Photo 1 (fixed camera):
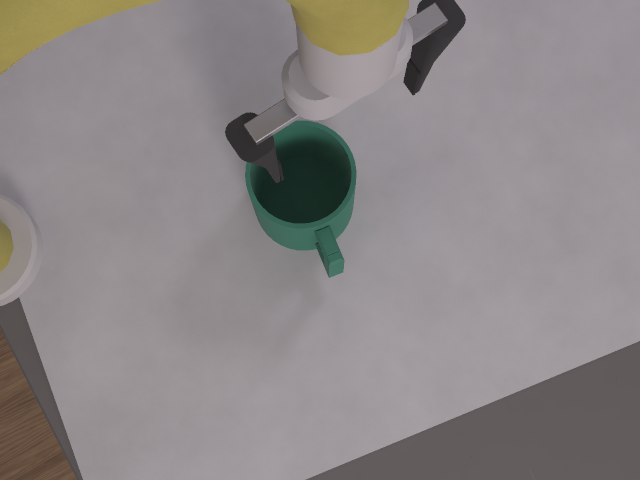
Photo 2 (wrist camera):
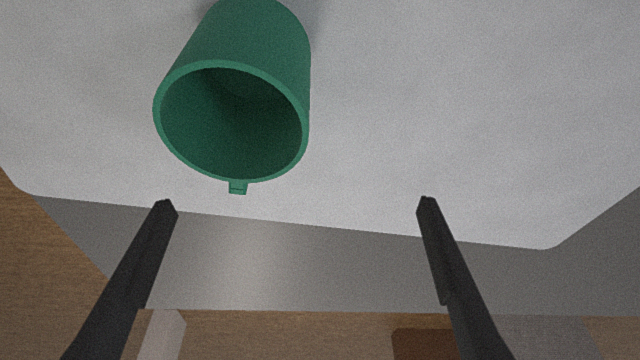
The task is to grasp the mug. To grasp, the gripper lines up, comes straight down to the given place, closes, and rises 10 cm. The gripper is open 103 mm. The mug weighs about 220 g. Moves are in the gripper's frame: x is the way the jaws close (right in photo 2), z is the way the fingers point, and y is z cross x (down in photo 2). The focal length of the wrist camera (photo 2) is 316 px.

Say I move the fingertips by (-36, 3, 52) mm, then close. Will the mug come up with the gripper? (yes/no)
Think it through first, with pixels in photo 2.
Open fingertips: (139, 135) and (329, 133)
Their height above the table: 85 mm
Way in: clear.
The fingers overlap it by 4 mm from their tips.
Width at the pads: 78 mm
Once gripped, the pads press on it about 5° from head-on.
Weight: about 220 g
Center of mass: (247, 90), 2 mm horizontally from the middle of where it's gripped
The pads can hold that.
Answer: yes

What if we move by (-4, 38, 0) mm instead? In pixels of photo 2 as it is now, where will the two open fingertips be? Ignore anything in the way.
(192, 252) and (393, 250)

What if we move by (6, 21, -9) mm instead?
(198, 251) and (425, 249)

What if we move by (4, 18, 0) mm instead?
(196, 230) and (417, 228)

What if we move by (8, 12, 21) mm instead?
(210, 188) and (418, 185)

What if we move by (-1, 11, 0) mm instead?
(180, 222) and (409, 219)

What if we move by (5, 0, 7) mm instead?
(190, 193) and (425, 190)

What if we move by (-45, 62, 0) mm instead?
(133, 275) and (315, 273)

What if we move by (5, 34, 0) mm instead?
(208, 248) and (413, 246)
